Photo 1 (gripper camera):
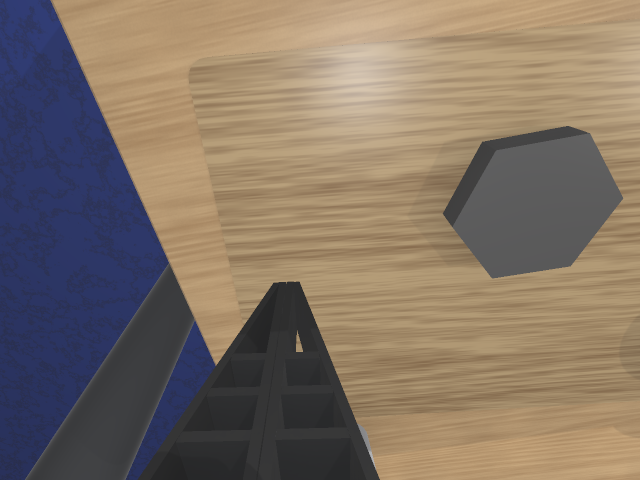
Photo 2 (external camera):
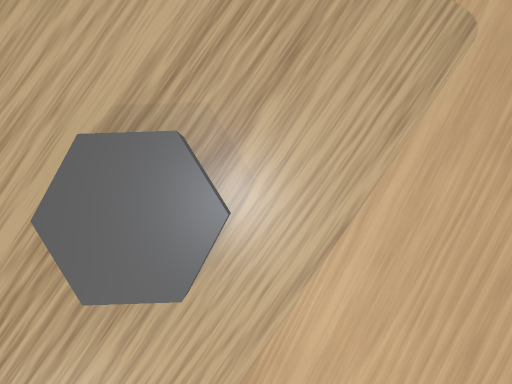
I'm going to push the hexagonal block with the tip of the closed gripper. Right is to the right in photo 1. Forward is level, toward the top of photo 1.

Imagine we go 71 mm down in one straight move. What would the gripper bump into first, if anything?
Nothing
